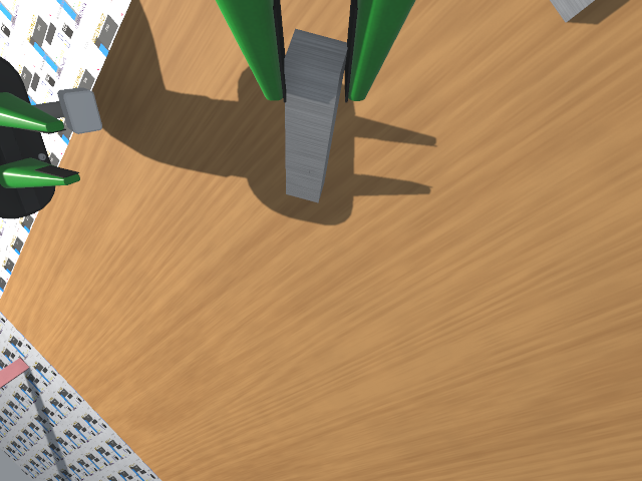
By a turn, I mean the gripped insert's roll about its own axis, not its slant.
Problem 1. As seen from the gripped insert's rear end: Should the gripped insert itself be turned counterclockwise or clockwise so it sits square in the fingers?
Counterclockwise
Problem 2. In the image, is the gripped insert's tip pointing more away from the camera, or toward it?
Away
